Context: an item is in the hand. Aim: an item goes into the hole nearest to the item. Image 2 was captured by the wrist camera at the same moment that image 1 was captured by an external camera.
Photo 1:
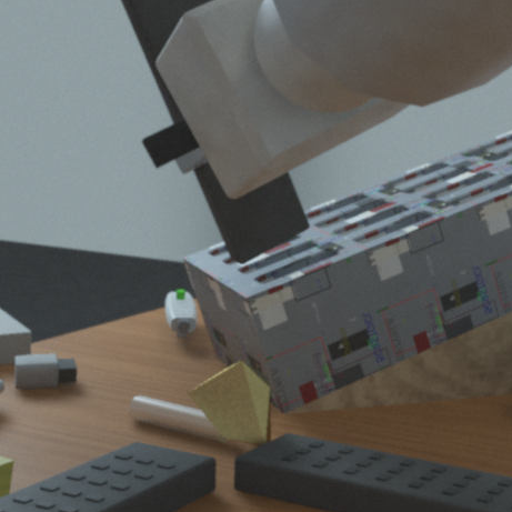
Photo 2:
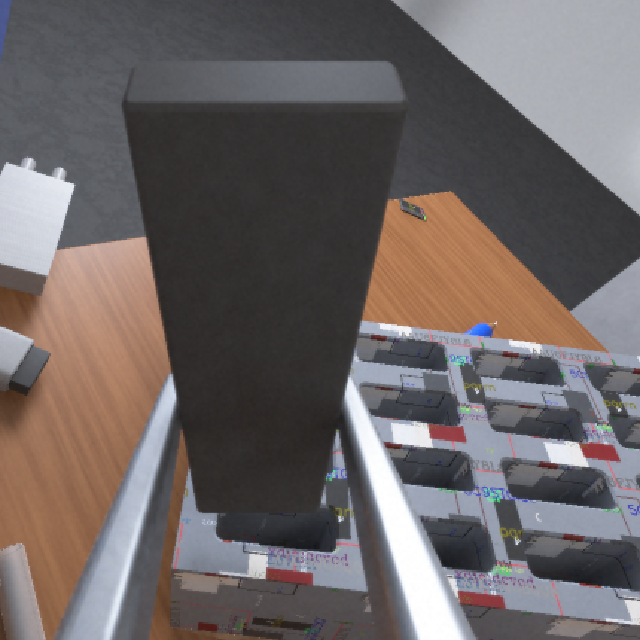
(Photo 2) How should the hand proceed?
Tilt the item's rear end 5 degrees right and 6 degrees to the far side, pivoting on its tip. Roll it 5 degrees clockwise, as seen from its rear end. Move the item 8 mm right and 1 mm to the near side. Then guide it straight in.
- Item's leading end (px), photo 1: (271, 244)
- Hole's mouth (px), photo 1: (297, 265)
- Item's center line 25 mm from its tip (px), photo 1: (250, 192)
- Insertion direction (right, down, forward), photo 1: [0.27, 0.94, 0.23]
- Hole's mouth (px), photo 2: (277, 522)
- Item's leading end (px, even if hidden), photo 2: (258, 492)
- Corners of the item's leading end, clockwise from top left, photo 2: (201, 474), (314, 474), (317, 511), (199, 511)
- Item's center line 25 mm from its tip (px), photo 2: (258, 453)
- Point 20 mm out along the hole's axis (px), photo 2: (286, 491)
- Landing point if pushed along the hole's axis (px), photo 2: (253, 511)
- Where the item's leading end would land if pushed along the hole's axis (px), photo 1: (279, 270)
